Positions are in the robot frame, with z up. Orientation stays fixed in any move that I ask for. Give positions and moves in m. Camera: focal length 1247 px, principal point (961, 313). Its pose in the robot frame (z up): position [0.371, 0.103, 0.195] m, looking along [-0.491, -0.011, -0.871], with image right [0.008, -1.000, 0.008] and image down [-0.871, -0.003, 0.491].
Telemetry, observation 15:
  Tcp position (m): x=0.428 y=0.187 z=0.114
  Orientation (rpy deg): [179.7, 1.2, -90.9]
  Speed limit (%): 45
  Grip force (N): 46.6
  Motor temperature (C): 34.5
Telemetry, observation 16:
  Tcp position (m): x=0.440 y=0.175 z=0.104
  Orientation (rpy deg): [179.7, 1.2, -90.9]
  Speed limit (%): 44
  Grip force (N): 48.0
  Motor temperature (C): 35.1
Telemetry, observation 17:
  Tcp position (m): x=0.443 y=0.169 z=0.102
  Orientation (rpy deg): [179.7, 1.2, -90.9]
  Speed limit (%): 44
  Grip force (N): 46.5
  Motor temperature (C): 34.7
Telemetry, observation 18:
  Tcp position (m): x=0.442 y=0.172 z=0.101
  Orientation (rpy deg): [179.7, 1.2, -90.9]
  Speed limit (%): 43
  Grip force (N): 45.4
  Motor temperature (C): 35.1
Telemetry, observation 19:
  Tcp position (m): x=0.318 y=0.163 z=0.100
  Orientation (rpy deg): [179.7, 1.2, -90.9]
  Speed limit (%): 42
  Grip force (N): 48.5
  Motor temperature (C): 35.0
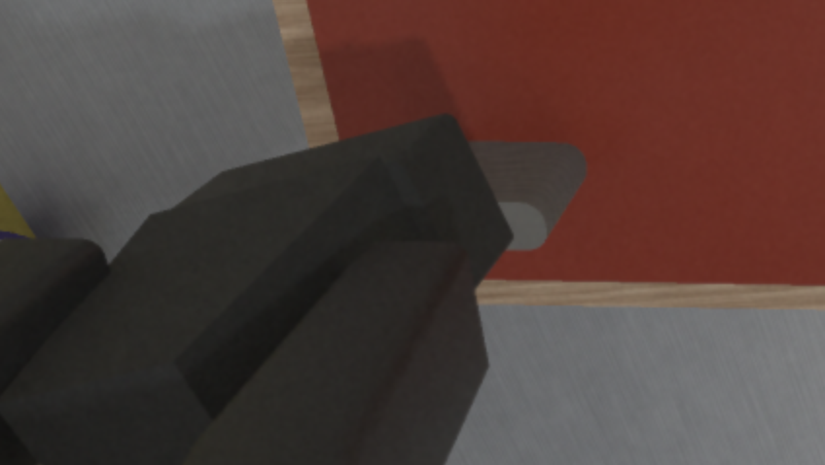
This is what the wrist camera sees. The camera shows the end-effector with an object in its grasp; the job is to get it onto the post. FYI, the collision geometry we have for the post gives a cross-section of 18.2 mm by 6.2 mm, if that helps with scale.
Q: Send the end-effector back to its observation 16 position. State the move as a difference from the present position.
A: x=0.122 y=0.012 z=0.004
